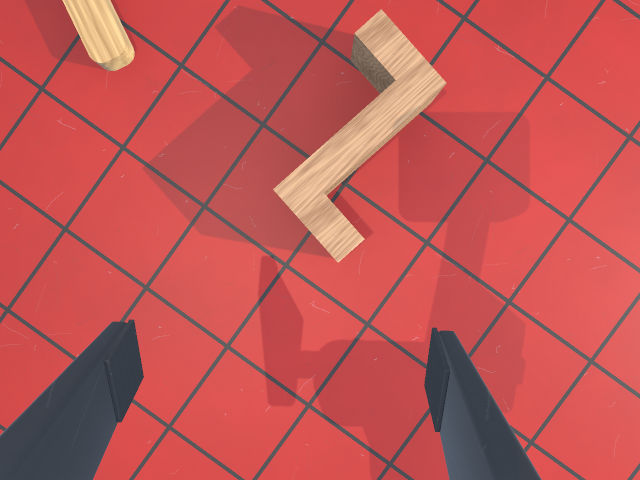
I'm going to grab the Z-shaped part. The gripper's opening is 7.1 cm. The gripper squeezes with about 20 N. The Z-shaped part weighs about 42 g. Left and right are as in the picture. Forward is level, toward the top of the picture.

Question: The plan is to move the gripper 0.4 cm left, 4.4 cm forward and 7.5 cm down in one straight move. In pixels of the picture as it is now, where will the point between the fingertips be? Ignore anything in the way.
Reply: (289, 196)

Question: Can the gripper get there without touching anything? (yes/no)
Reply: yes
